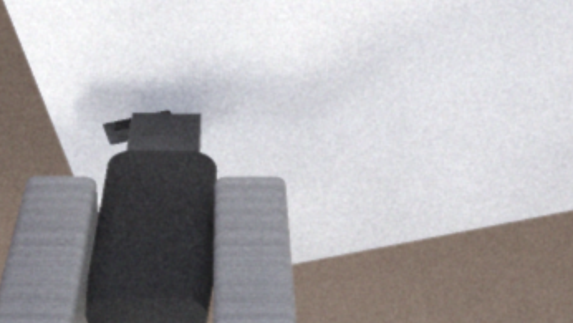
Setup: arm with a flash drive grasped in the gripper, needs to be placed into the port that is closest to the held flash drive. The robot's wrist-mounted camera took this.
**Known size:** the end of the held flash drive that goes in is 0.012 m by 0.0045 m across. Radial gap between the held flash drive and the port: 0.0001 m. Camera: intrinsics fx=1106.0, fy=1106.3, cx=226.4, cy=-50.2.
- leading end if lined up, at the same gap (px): (139, 128)
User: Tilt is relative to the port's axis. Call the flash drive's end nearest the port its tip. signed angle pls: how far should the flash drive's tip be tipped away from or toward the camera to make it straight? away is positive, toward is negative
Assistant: +2°
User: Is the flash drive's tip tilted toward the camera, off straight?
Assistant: Yes.
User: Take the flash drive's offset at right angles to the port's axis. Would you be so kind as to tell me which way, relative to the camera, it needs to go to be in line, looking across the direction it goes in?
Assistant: Away from the camera
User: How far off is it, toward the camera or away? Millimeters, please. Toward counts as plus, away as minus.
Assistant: +1.8 mm
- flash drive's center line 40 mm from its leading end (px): (148, 295)
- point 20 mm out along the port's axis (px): (130, 203)
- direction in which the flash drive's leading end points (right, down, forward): [0.02, -0.47, 0.88]
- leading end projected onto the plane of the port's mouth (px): (166, 121)
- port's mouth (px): (139, 127)
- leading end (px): (166, 122)
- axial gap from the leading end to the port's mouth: 0.3 mm
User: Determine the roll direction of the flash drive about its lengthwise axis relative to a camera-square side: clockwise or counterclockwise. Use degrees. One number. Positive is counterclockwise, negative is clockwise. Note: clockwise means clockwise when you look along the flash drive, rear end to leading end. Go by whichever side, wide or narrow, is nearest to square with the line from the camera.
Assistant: 6
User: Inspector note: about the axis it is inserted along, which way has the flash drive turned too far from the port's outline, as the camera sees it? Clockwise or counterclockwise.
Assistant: clockwise
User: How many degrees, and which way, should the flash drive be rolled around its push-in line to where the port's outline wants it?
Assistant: 14° counterclockwise.
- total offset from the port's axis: 4.9 mm
